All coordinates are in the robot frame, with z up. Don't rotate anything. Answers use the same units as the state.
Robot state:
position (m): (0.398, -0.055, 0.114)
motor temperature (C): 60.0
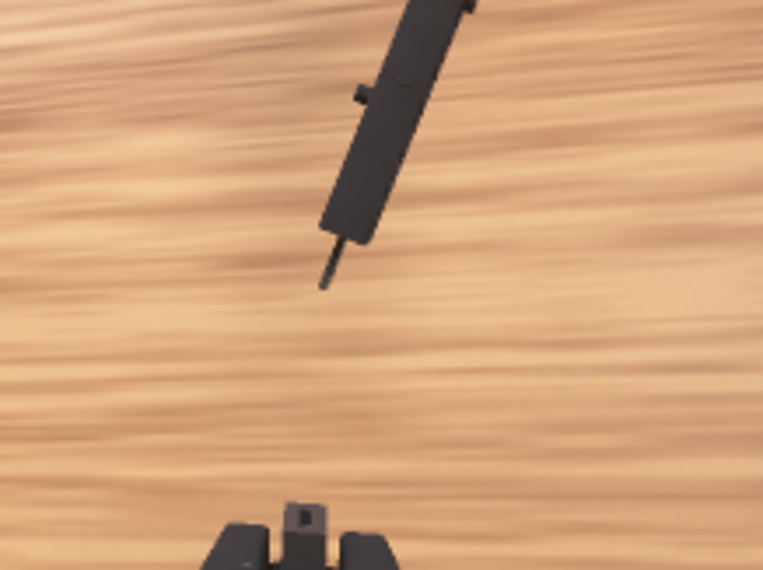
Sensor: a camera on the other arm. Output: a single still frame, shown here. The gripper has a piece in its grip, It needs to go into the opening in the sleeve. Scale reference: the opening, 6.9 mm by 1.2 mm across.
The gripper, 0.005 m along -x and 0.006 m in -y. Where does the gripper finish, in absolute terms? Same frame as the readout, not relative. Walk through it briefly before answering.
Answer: Now at (0.398, -0.055, 0.114)
Move by (-0.005, -0.006, 0.000)
x: 0.398 - 0.005 = 0.393
y: -0.055 - 0.006 = -0.061
z: 0.114 + 0.000 = 0.114
Final answer: (0.393, -0.061, 0.114)
